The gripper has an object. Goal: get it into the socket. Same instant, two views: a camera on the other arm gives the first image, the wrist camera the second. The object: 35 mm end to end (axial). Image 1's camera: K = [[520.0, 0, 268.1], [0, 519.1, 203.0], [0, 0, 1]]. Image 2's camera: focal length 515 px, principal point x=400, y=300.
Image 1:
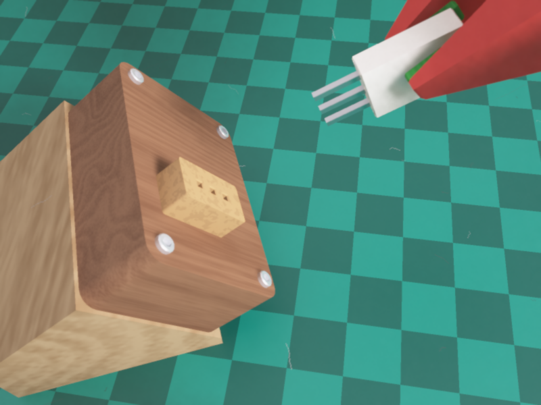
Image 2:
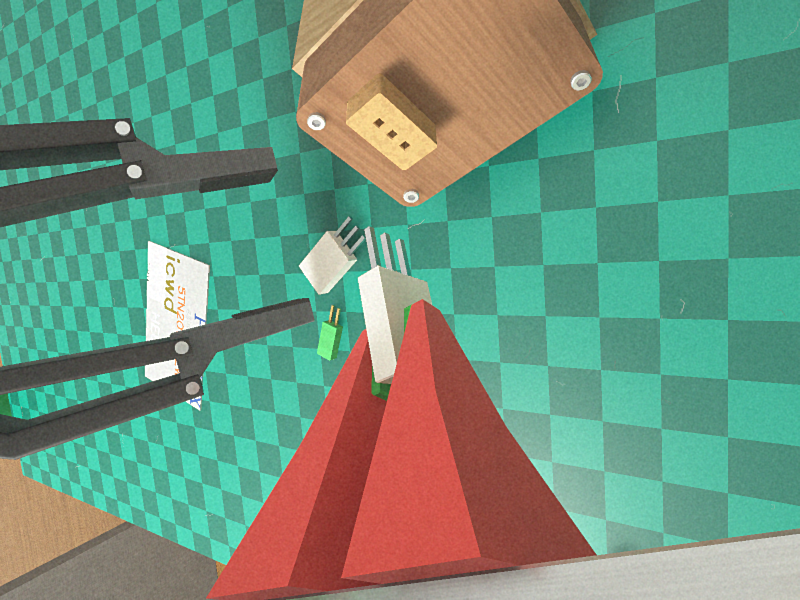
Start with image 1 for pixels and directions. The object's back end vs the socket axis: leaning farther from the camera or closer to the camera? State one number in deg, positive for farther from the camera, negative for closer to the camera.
11

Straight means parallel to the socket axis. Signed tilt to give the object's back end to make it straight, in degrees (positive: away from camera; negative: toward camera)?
-11°

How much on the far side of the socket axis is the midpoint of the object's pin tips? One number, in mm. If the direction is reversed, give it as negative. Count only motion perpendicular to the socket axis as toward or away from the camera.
-2

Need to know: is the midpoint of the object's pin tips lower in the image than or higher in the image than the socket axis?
higher

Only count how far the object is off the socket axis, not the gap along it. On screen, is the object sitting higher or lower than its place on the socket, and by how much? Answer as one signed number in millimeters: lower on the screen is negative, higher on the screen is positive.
+1 mm

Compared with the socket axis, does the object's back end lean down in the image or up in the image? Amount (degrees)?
down, 10 degrees

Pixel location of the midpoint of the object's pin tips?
x=320, y=110

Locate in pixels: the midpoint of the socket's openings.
x=213, y=190

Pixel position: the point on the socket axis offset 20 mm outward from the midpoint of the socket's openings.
x=270, y=149

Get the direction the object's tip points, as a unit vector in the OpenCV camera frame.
[-0.89, 0.41, 0.20]

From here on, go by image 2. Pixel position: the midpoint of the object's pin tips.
x=384, y=235

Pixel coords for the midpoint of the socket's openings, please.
x=392, y=134

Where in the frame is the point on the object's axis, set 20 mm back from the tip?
x=400, y=315

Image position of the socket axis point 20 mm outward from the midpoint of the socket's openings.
x=393, y=186

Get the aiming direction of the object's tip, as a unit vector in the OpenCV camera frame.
[-0.18, -0.91, 0.38]

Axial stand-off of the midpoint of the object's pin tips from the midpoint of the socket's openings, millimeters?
37 mm

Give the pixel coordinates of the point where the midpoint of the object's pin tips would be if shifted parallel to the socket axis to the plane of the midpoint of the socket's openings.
x=384, y=131

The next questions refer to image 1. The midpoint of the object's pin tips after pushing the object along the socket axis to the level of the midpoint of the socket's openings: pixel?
x=208, y=190

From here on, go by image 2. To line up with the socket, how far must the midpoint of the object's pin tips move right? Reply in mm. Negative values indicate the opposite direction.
2

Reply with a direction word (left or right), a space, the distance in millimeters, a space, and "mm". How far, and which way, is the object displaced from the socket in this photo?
left 2 mm
